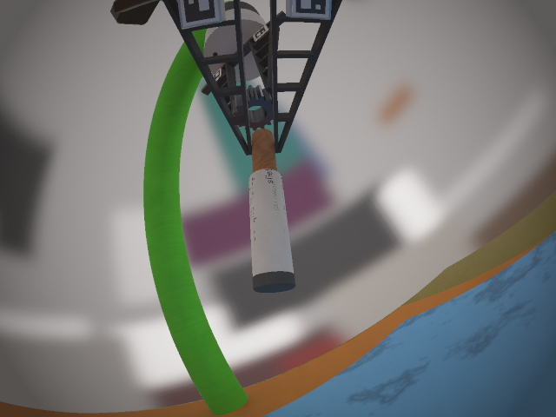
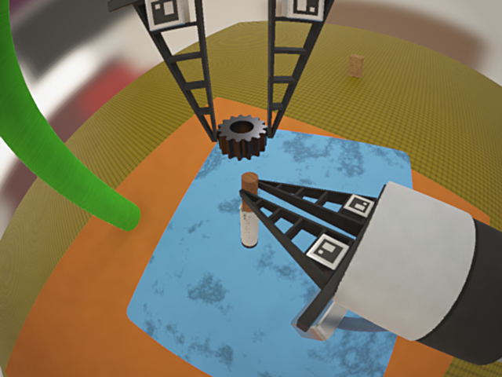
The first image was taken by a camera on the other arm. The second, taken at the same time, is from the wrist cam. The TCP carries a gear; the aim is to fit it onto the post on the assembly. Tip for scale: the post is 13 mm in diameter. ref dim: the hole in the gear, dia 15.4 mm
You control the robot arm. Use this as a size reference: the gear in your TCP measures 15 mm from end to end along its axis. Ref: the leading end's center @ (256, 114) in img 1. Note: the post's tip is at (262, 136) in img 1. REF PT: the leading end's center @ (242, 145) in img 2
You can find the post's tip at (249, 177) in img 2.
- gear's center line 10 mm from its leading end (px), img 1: (254, 106)
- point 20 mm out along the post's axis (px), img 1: (261, 117)
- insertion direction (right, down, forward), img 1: [0.10, 0.85, -0.52]
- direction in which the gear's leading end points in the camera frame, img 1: [0.21, 0.87, -0.45]
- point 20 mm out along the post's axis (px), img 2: (249, 154)
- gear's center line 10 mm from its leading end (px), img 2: (242, 132)
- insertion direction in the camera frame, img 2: [-0.01, 0.76, 0.65]
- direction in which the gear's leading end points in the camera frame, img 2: [0.02, 0.66, 0.75]
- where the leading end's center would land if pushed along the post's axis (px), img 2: (243, 177)
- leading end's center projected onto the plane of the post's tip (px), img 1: (257, 140)

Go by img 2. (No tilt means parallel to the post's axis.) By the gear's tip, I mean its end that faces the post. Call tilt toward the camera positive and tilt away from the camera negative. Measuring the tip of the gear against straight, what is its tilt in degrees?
-8°

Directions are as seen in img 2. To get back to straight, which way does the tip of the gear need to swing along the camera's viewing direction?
Toward the camera

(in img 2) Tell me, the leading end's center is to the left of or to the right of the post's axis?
left

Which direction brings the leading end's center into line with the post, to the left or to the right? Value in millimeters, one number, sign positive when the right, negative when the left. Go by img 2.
+5

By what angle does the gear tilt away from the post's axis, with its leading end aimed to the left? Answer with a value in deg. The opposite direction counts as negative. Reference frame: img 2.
-2

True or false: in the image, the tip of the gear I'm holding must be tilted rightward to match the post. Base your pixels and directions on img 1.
False

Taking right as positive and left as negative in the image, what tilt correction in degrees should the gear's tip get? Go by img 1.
-7°

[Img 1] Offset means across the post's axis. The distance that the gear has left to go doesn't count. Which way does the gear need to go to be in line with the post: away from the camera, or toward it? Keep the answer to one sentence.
It needs to go toward the camera.

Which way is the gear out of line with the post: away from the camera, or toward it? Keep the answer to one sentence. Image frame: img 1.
It is out of line away from the camera.

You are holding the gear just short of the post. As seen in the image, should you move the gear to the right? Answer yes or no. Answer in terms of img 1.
Yes

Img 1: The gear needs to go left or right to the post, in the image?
Right
